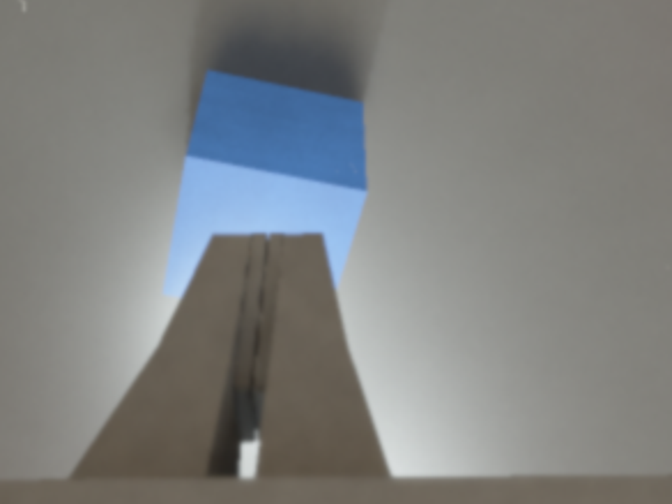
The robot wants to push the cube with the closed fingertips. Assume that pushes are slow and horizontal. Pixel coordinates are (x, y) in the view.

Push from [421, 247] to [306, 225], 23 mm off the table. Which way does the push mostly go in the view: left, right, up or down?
left

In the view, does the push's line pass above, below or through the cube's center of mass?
Below it

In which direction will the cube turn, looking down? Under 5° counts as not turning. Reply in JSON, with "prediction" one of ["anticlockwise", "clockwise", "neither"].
{"prediction": "clockwise"}
